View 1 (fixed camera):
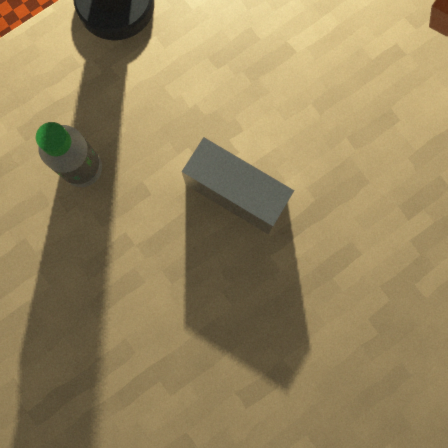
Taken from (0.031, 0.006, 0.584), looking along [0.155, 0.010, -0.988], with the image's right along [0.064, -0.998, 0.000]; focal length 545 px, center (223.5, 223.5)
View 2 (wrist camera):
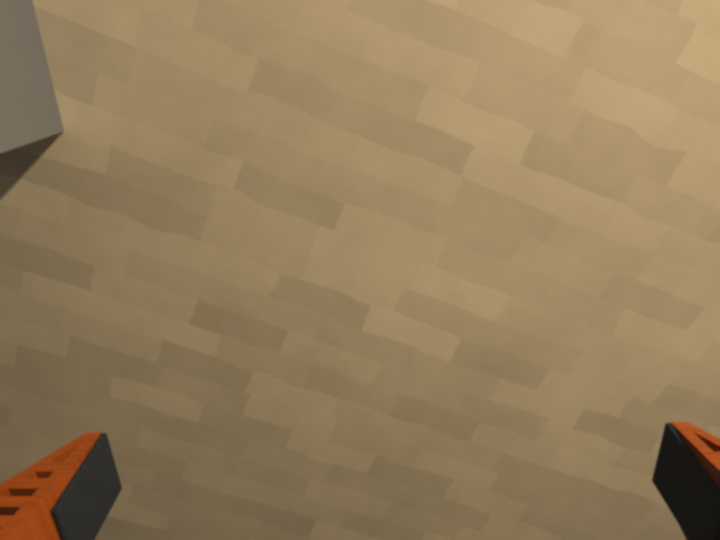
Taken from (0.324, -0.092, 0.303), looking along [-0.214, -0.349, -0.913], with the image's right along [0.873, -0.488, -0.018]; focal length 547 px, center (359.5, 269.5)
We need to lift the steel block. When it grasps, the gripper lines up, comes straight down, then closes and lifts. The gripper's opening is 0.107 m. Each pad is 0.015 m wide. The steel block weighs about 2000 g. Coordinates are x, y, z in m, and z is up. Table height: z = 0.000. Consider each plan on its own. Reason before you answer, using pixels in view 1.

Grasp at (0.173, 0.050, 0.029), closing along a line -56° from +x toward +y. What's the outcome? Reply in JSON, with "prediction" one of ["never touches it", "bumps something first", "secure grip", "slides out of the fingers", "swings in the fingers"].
Open fingertips: (145, 195) and (234, 144)
Their height above the table: 0.029 m
Way in: clear.
The fingers overlap it by 0.029 m from their tips.
They meet a corner or a slope.
That's too steep for friction to hold.
Answer: {"prediction": "slides out of the fingers"}

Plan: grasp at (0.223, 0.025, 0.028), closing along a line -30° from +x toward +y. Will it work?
Open fingertips: (189, 167) and (245, 86)
Their height above the table: 0.028 m
Way in: a finger hits the steel block at (193, 163).
Answer: No.
